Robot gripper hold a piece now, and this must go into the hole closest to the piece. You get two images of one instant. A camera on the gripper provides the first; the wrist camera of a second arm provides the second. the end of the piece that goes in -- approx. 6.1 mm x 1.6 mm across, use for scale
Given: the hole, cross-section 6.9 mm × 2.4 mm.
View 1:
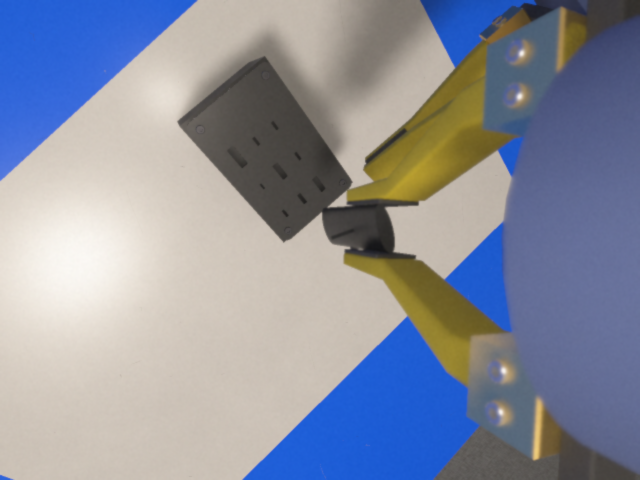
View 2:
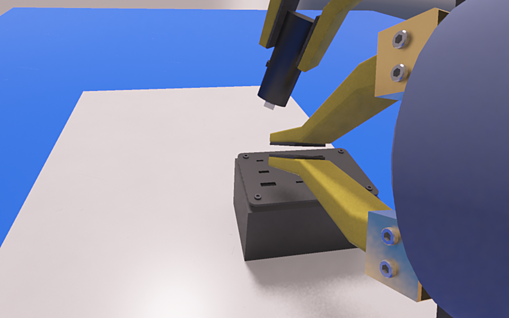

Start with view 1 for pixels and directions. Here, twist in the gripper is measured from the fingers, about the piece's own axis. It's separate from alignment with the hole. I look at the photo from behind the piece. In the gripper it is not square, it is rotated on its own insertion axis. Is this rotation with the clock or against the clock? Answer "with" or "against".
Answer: against
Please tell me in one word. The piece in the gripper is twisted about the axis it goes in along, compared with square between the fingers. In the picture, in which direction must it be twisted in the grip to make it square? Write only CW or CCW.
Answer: CW
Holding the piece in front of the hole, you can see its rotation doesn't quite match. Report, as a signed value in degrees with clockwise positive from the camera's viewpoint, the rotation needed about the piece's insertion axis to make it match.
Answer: -25.8 degrees
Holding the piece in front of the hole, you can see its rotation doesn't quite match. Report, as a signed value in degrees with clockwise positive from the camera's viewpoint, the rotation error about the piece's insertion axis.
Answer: +25.8 degrees
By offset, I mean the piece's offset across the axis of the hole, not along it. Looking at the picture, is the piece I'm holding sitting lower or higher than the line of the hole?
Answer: lower
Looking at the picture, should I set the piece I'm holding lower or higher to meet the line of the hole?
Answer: higher
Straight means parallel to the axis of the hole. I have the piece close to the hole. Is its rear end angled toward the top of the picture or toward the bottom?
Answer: Top
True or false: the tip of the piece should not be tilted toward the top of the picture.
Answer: False
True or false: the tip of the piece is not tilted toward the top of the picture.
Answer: True
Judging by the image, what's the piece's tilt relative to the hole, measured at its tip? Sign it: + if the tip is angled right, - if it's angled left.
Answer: -2.5°
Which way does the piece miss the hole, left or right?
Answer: left
